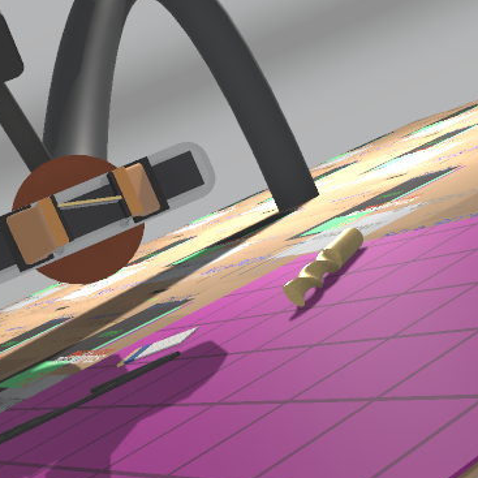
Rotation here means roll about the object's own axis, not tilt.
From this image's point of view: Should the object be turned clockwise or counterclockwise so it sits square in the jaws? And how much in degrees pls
15° counterclockwise
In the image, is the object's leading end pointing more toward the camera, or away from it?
toward
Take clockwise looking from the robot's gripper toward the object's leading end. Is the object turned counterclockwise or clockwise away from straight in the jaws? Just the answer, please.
counterclockwise
